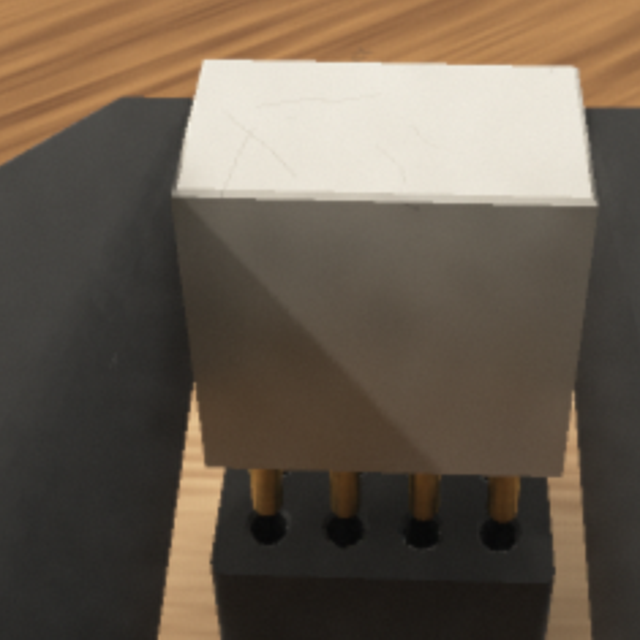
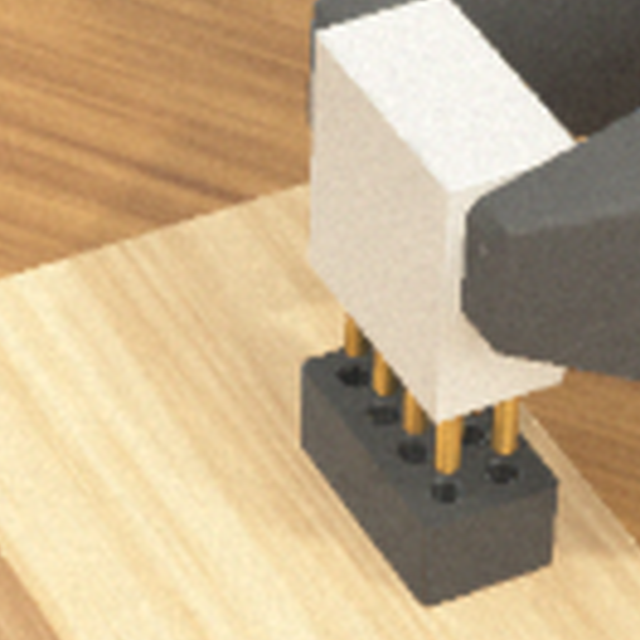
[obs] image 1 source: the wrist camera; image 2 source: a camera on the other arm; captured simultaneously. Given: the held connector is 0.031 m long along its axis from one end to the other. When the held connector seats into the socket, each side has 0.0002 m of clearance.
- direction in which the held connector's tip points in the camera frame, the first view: [0.00, 0.82, 0.57]
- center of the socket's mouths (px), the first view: x=384, y=494
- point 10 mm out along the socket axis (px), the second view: x=433, y=326
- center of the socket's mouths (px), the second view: x=428, y=422
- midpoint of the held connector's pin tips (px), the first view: x=386, y=471
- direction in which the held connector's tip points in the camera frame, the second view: [0.02, 0.69, 0.72]
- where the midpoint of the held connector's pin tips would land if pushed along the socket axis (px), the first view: x=385, y=494
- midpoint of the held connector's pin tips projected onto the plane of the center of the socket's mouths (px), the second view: x=428, y=421
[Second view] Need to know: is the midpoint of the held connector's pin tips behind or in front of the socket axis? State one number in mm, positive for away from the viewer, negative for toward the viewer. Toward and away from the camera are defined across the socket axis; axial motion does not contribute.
0
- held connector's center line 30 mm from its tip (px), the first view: x=387, y=131
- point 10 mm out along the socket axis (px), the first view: x=385, y=400
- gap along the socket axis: 3 mm
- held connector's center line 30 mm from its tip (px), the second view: x=446, y=93
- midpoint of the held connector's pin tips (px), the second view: x=429, y=396
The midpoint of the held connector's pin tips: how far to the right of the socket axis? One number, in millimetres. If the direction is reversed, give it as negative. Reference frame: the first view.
0
